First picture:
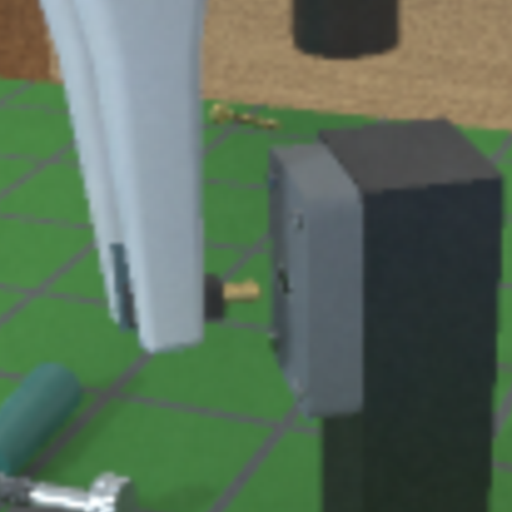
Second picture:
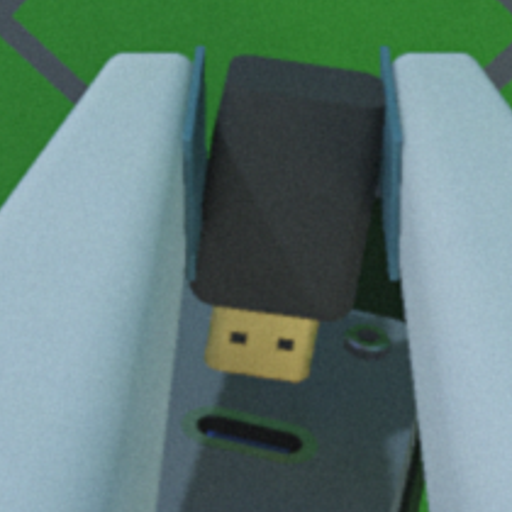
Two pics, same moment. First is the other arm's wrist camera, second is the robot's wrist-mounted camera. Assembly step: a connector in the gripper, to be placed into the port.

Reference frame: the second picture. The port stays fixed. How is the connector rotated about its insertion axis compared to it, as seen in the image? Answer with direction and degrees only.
counterclockwise 12 degrees

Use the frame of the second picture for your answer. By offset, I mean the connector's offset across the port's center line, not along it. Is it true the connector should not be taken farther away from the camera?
Yes

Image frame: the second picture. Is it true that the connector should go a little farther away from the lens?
No

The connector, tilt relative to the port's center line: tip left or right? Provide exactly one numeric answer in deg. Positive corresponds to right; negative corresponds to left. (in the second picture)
-2

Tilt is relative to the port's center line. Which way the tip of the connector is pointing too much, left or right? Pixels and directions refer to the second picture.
It points too much to the left.
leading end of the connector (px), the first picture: (257, 290)
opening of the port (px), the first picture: (284, 281)
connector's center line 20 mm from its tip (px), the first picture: (151, 303)
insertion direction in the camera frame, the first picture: [0.98, -0.12, 0.13]
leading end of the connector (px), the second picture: (255, 368)
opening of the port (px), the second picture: (249, 434)
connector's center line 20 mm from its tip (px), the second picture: (297, 140)
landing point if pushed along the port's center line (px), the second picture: (248, 425)
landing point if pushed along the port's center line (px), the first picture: (285, 287)
